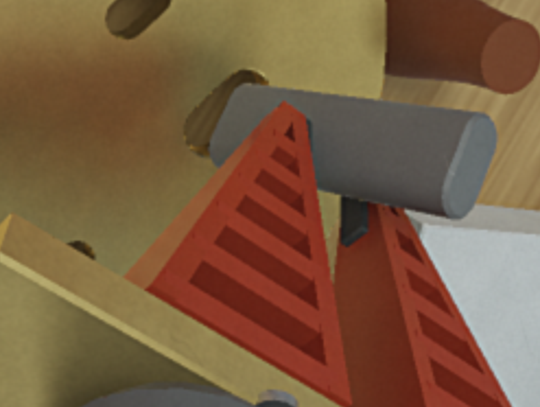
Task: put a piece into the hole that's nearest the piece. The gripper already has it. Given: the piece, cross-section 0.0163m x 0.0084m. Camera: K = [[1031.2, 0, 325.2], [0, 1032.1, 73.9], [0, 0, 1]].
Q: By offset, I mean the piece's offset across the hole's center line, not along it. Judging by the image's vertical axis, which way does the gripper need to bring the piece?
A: Up
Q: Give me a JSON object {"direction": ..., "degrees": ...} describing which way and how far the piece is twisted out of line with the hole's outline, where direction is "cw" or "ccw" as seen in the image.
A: {"direction": "ccw", "degrees": 14}
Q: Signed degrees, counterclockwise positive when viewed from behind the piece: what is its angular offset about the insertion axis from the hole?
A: +14
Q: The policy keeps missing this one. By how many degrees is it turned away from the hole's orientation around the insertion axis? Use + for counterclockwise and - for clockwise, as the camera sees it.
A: 14°
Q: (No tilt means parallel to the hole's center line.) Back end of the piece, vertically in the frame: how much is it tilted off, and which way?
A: 6°, up
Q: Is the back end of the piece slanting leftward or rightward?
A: It slants rightward.
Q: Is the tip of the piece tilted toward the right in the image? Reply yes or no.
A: no
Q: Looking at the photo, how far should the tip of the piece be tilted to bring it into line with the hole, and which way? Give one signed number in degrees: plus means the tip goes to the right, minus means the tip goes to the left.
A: 17°
